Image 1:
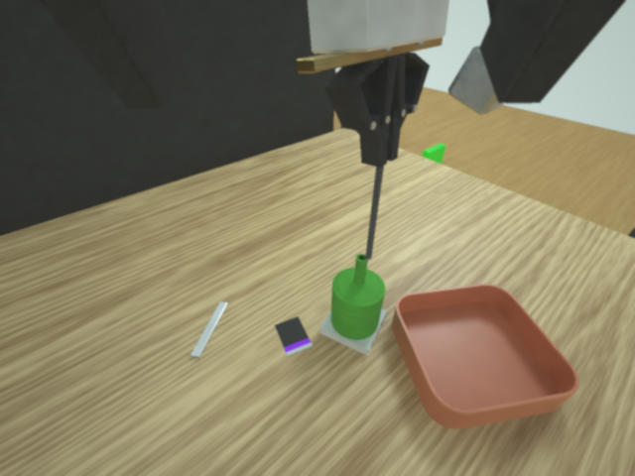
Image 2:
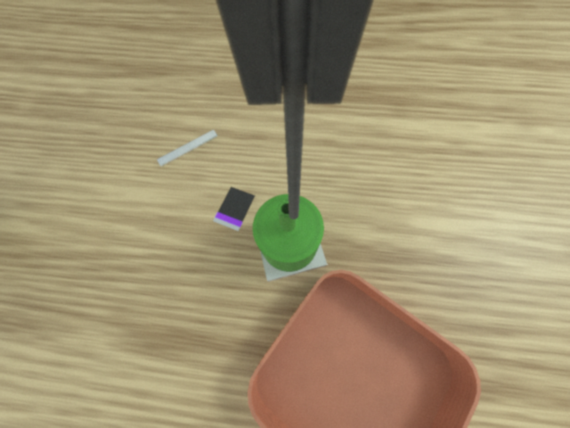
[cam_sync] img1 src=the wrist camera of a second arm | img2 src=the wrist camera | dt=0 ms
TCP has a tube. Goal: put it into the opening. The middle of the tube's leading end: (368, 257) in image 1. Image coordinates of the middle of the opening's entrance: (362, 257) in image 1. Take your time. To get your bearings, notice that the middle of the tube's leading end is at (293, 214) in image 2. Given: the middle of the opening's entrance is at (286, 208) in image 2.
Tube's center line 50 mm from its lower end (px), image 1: (374, 210)
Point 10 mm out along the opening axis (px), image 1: (363, 249)
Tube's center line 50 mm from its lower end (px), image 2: (294, 171)
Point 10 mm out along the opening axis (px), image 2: (286, 202)
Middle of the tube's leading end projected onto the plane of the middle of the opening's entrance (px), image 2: (293, 214)
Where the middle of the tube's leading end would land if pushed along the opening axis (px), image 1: (368, 257)
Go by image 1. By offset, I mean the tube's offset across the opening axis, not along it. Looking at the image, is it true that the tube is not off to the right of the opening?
No
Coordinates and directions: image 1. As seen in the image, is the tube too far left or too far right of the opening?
Too far right
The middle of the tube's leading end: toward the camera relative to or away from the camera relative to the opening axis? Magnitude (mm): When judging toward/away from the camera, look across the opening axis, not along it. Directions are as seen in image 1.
Away, 1 mm
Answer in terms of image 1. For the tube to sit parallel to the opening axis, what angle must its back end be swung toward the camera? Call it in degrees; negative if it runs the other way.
0.4
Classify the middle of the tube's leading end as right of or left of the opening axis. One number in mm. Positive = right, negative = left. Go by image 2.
4
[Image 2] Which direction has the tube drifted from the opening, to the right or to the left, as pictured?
It has drifted to the right.
